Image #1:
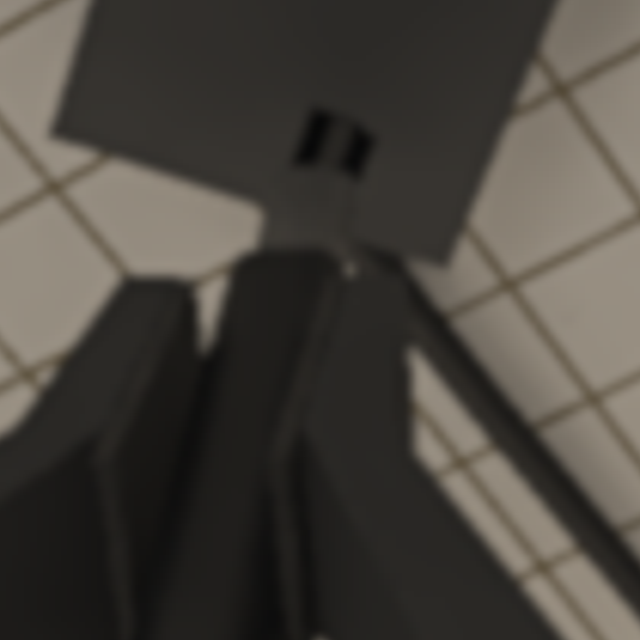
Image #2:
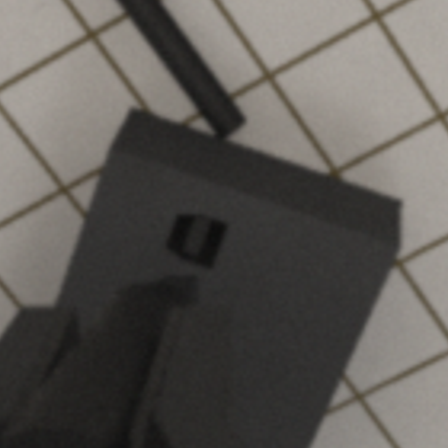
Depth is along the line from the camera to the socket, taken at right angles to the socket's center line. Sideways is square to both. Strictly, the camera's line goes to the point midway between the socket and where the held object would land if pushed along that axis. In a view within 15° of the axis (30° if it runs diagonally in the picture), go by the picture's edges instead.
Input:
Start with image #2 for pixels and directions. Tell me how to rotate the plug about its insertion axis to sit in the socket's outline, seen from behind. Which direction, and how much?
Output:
Clockwise, 21.7 degrees

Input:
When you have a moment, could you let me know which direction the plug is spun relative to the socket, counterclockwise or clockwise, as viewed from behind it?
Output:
Counterclockwise

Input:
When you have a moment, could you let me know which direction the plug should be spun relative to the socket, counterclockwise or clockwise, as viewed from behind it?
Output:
Clockwise

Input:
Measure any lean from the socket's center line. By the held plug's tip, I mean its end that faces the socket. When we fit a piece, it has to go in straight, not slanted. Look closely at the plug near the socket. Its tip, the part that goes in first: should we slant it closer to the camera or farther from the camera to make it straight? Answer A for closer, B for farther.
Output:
A

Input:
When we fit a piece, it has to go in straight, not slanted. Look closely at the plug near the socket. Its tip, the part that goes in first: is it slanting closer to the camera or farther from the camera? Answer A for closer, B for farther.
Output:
B

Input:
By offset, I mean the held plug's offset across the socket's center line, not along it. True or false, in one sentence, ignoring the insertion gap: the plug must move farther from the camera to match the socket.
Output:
False, it must not move farther from the camera.

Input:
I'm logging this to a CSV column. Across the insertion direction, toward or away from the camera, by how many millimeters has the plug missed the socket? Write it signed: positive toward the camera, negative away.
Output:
-2.7

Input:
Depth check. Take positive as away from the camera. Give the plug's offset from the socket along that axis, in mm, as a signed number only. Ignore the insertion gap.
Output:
+2.7

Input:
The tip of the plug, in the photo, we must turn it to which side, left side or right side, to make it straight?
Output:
left

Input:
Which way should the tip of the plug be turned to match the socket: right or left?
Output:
Left

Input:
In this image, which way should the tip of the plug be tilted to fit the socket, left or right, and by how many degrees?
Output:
Left, 5.5 degrees
